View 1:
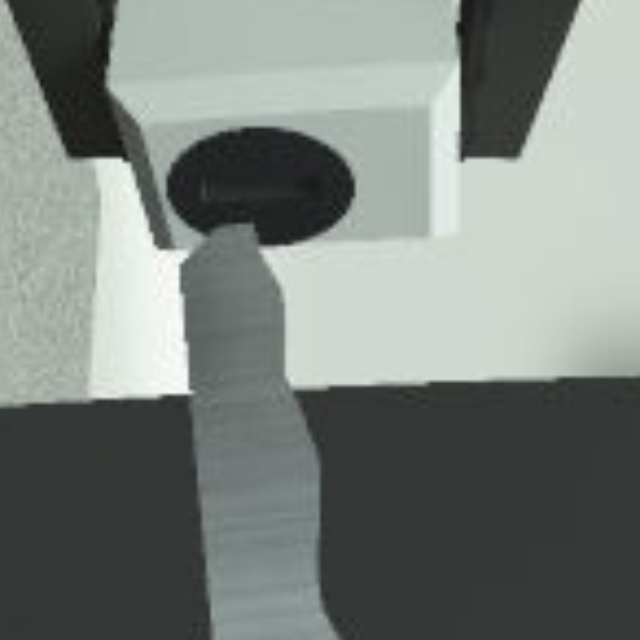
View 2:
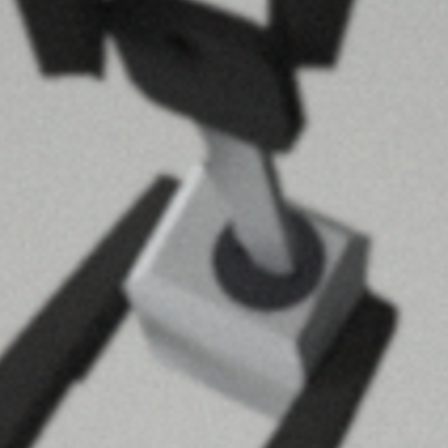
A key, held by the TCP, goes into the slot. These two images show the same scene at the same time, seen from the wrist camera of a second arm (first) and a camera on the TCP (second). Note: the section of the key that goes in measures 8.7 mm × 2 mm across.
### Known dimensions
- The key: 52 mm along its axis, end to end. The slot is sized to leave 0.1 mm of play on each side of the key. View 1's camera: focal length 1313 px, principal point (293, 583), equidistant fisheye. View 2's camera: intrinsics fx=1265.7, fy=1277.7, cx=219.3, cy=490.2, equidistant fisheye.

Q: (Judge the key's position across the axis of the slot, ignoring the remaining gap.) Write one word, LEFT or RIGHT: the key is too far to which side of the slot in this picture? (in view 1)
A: LEFT

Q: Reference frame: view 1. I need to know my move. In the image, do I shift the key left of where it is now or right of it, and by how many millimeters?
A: Right of it, 1.8 mm

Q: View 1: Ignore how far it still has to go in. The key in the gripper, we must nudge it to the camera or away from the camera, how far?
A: Away from the camera, 2.3 mm.

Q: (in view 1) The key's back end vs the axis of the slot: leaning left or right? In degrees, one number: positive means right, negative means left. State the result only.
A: 6

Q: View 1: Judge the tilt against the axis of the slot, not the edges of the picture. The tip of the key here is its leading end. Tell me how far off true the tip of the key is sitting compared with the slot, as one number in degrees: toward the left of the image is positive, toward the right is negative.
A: 6°
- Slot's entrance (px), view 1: (260, 190)
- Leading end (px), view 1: (236, 233)
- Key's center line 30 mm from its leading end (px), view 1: (281, 608)
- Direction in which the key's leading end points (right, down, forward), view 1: [-0.11, -0.91, 0.40]
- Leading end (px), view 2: (268, 261)
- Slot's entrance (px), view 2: (269, 258)
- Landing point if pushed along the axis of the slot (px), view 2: (270, 279)
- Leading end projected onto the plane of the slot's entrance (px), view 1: (237, 170)

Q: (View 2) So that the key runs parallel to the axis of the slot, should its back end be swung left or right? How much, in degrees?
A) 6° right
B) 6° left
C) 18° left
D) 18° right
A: A

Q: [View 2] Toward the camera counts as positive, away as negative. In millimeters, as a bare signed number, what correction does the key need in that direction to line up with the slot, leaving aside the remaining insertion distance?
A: -2.9

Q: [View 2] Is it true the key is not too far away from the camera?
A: Yes
